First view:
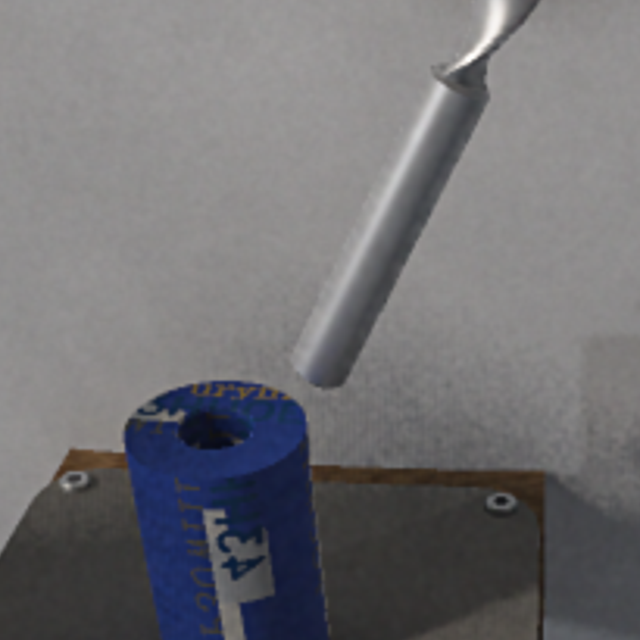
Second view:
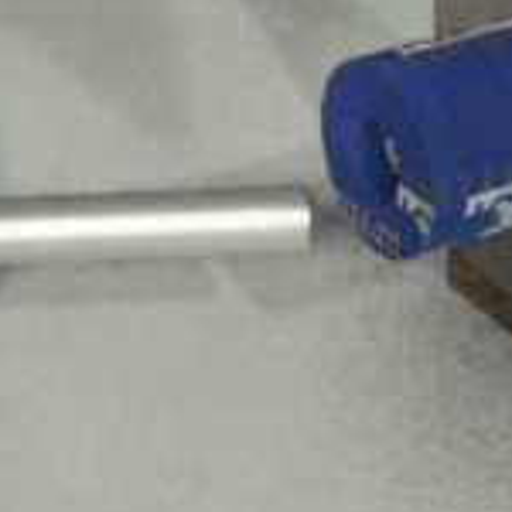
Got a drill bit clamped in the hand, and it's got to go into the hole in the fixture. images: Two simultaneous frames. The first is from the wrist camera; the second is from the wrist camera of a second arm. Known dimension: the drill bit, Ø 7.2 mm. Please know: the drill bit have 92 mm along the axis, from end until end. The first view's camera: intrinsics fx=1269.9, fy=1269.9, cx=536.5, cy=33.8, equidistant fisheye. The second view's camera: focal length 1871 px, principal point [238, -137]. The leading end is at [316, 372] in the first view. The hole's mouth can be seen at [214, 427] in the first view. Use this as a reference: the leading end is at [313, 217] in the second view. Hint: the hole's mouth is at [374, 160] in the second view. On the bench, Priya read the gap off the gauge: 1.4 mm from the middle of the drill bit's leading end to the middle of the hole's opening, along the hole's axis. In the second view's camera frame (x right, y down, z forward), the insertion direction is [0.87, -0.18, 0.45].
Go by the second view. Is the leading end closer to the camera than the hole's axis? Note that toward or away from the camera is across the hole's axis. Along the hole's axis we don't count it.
No
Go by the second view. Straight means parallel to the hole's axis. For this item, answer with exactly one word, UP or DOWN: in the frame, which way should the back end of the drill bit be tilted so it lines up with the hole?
DOWN
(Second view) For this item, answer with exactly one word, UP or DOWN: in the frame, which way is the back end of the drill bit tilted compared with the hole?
UP
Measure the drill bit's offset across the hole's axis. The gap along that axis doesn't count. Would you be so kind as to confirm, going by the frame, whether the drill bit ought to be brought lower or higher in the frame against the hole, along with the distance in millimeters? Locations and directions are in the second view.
Higher, 3.9 mm
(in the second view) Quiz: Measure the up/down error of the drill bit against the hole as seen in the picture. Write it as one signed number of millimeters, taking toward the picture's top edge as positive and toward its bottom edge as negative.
-3.9 mm
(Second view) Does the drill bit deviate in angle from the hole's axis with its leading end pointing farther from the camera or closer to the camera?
Closer
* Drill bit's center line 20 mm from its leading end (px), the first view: [383, 238]
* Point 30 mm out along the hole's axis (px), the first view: [186, 182]
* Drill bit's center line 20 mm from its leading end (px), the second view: [128, 225]
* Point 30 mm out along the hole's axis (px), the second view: [108, 238]
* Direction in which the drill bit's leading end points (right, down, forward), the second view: [1.00, -0.04, 0.04]
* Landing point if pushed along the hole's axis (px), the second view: [324, 213]
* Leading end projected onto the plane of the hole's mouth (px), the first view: [317, 382]
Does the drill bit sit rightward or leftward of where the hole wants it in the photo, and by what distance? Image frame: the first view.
Rightward, 12.5 mm
